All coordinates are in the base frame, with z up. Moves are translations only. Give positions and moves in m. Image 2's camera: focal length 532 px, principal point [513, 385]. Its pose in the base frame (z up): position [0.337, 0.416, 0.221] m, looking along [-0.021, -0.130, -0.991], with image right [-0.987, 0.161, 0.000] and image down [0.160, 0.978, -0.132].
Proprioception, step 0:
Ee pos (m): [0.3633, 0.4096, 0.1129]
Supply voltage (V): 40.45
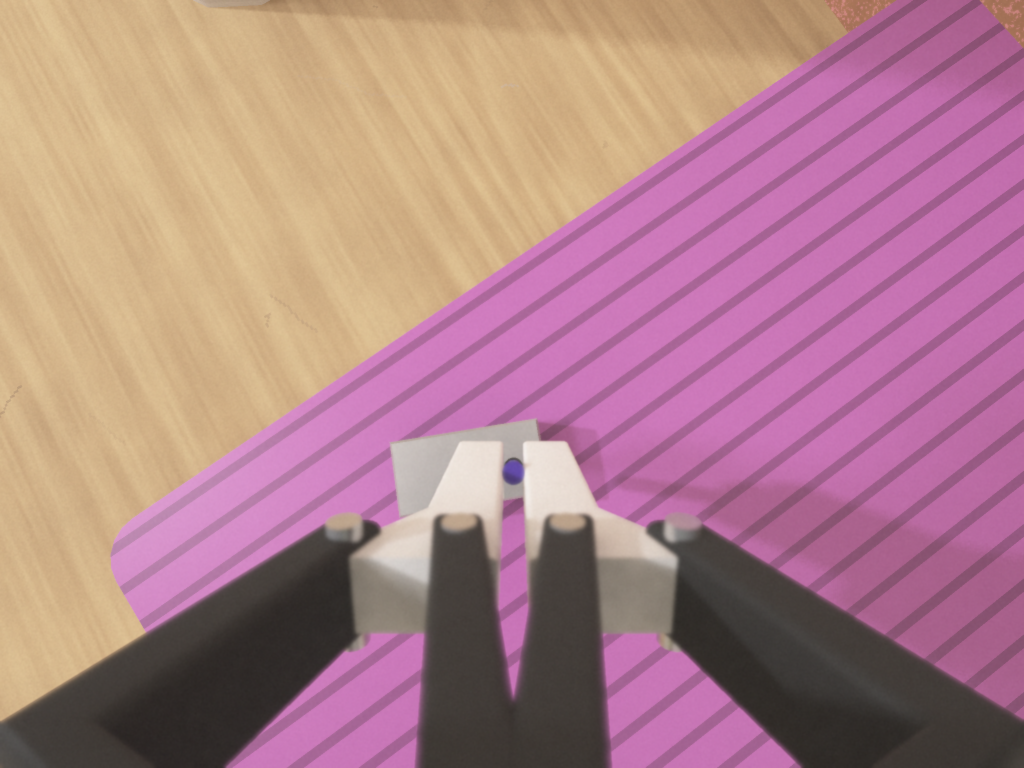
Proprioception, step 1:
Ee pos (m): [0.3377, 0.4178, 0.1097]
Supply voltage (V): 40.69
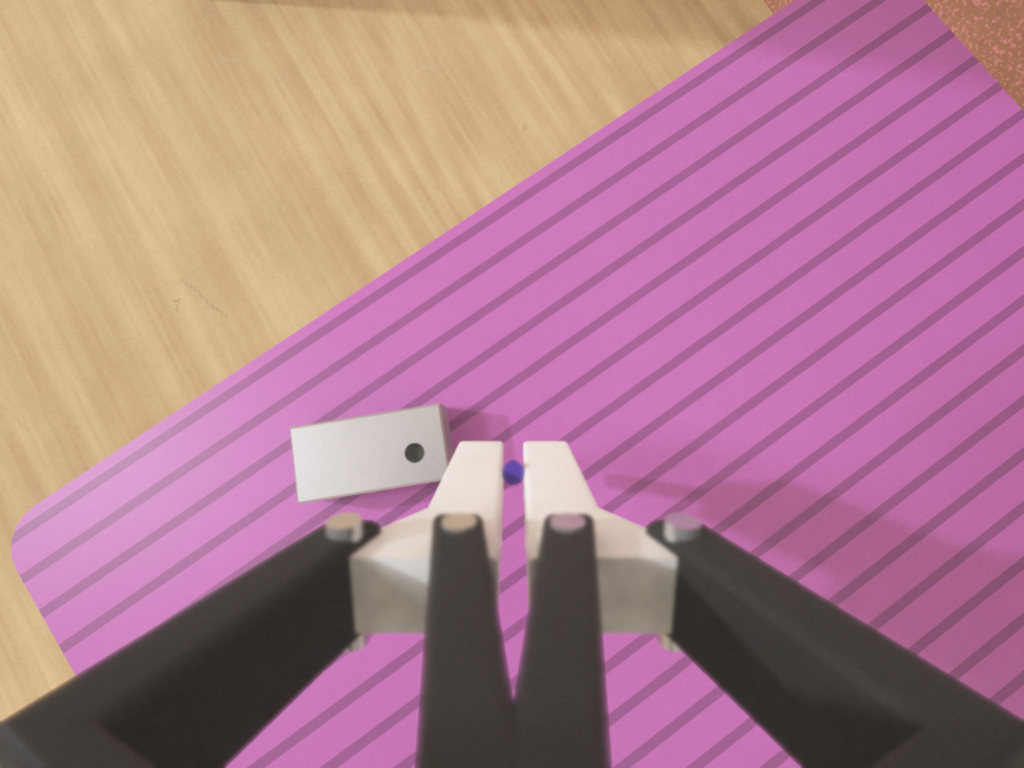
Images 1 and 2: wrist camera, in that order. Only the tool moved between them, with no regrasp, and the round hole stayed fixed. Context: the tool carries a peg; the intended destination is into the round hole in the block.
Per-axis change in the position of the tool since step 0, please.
[-0.0256, 0.0082, -0.0032]
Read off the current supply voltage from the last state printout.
40.69 V
